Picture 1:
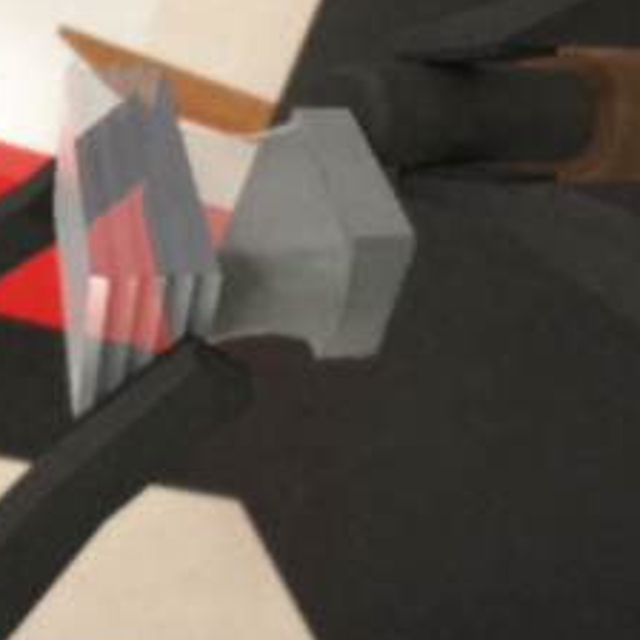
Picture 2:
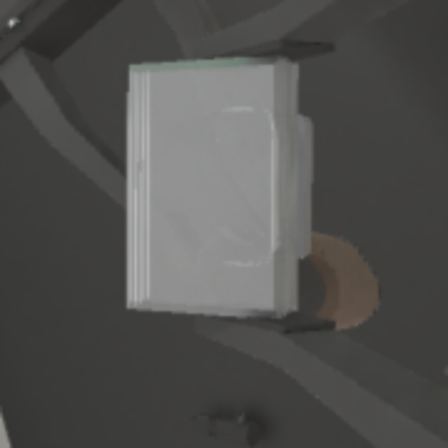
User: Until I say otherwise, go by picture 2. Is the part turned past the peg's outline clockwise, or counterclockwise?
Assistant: clockwise
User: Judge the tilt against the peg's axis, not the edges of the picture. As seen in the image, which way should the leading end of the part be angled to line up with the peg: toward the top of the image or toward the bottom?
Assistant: bottom
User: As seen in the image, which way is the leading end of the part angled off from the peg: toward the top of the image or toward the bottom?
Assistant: top
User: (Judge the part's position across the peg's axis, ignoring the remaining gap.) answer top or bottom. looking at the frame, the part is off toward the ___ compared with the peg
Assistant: top
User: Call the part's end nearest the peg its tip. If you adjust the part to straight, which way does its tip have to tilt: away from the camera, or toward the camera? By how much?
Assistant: Toward the camera, 5 degrees
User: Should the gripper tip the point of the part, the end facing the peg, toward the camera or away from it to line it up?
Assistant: Toward the camera
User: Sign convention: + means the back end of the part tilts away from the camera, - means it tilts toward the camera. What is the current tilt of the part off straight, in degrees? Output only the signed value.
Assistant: -5
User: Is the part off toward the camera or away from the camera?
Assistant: toward the camera
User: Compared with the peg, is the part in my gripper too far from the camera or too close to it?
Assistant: It's too close to the camera.
